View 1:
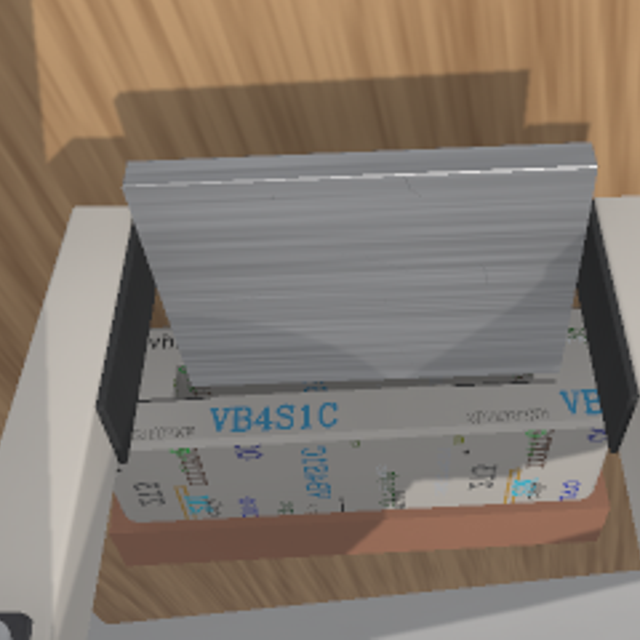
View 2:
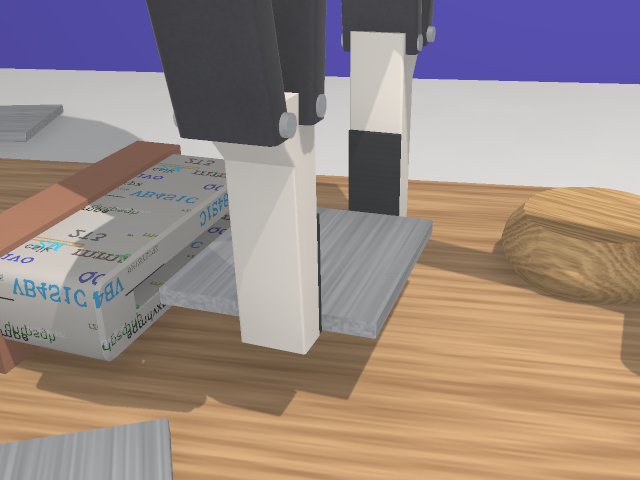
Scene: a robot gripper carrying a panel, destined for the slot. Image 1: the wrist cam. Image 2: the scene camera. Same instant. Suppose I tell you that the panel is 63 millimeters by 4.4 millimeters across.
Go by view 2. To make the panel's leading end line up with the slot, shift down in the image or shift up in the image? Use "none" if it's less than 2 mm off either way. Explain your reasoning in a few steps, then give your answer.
Leading end at (215, 245), slot at (197, 248)
Gap along the axis ≈ 8.5 mm
Pushed straight in, it lands at (189, 241)
Its miss has a component of 5.3 px up in the image
Scale that way ≈ 3.43 px/mm
Offset = 5.3 / 3.43 = 1.5 mm
Final answer: none

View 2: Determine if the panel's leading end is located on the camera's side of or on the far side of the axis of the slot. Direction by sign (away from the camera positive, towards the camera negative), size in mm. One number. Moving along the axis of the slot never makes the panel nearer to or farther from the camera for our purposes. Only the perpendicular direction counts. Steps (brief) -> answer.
View 2: leading end at (215, 245), slot at (197, 248)
View 1: leading end at (375, 368), slot at (354, 372)
Let g be the gap along the axis, d the offset away from view 2's camera, and s the offset downward in view 2
s ≈ -1.6 mm
In view 2 it looks 5.0 mm out along the axis: 0.88 g + 0.48 d = 5.0
In view 1 it looks 3.6 mm across the axis (right is positive): -0.87 d + 0.5 s = 3.6
Solving: g = 8.4 mm, d = -5.1 mm
Final answer: -5.1

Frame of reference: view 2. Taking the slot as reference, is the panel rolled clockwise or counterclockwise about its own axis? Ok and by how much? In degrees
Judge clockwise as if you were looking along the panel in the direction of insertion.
Clockwise, 1°

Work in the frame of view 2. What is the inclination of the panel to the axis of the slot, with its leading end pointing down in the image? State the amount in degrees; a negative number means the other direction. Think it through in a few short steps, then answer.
Leading end at (215, 245)
50 mm back along its center line: (386, 268)
If it were straight, that would be at (384, 270)
The difference has a component of 2.6 px up in the image
At about 3.79 px/mm, that's 2.6 / 3.79 = 0.7 mm
Its tail end leans asin(0.7 / 50) = 1° that way, so its leading end points down in the image
Final answer: +1

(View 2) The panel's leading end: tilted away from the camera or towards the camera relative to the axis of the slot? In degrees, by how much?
Towards, 1°
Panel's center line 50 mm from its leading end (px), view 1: (361, 190)
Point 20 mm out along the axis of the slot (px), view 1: (351, 314)
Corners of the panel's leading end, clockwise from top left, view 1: (195, 363), (555, 349), (559, 373), (192, 387)
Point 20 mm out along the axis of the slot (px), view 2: (258, 257)
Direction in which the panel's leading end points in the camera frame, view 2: [-0.94, -0.12, 0.31]
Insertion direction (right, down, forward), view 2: [-0.93, -0.13, 0.33]
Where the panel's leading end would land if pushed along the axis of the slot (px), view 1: (375, 391)
